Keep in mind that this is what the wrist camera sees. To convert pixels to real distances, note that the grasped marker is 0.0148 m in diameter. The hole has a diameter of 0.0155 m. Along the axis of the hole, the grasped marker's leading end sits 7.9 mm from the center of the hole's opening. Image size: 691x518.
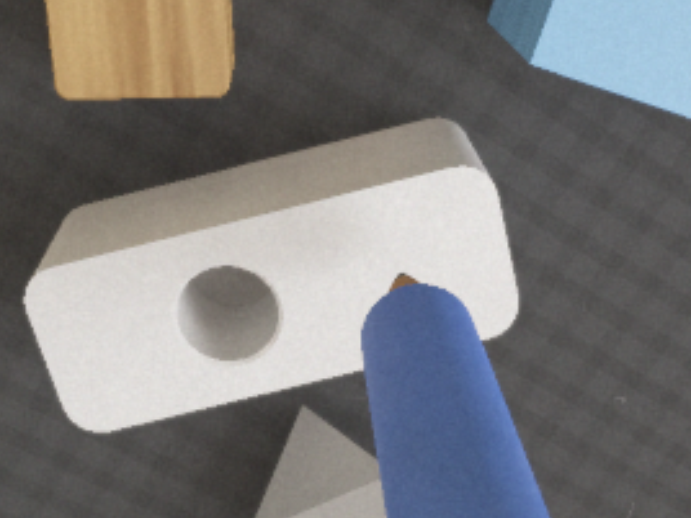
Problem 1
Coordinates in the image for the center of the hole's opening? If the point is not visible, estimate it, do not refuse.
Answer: (227, 315)

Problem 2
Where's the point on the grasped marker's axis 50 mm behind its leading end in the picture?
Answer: (440, 422)

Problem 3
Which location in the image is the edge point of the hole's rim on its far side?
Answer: (231, 362)

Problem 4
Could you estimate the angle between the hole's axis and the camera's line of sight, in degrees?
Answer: 20.7 deg

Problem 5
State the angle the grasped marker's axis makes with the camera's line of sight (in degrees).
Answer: 19.1 deg

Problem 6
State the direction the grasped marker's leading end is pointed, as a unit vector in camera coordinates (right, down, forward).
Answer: [-0.07, -0.42, 0.91]

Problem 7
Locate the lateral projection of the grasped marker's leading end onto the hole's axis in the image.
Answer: (225, 334)

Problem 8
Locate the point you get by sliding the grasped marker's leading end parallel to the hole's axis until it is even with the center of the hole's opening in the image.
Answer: (397, 260)

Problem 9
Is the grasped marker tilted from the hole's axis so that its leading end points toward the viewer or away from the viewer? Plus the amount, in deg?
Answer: away, 0.4 deg

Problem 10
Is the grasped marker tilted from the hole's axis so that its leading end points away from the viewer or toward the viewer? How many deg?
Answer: away, 0.4 deg

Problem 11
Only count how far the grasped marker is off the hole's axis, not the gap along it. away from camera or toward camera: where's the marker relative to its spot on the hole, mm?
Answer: toward camera, 7 mm
